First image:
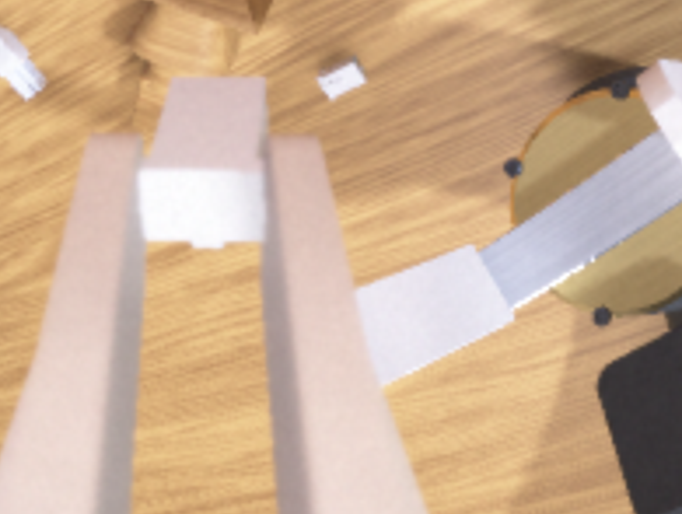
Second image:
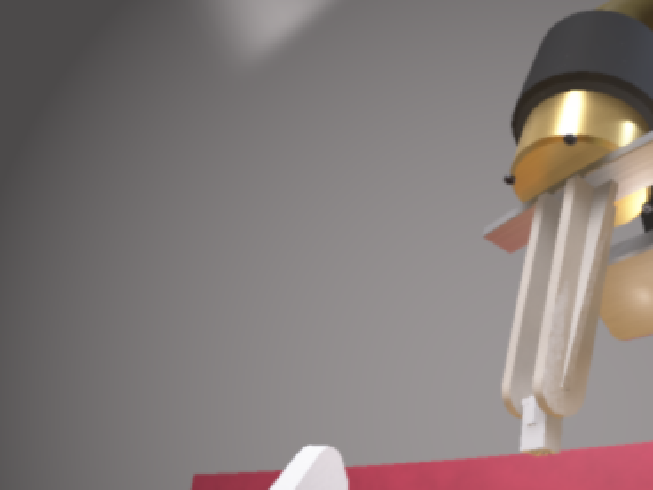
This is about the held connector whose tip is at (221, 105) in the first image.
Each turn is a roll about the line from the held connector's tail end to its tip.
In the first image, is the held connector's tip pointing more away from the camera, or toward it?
Away
